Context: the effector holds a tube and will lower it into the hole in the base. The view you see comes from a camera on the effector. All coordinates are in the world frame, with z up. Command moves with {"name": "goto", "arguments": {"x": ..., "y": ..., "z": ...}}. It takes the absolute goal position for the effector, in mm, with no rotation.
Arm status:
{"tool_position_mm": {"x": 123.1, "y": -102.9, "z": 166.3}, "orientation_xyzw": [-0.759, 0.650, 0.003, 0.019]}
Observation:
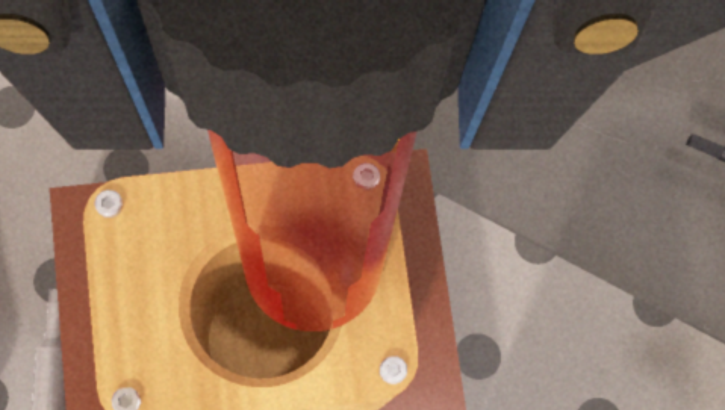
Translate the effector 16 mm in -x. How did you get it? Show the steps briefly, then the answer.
Now at {"x": 123.1, "y": -102.9, "z": 166.3}
Move by {"x": -16.0, "y": 0.0, "z": 0.0}
x: 123.1 - 16.0 = 107.1
y: -102.9 + 0.0 = -102.9
z: 166.3 + 0.0 = 166.3
Final answer: {"name": "goto", "arguments": {"x": 107.1, "y": -102.9, "z": 166.3}}
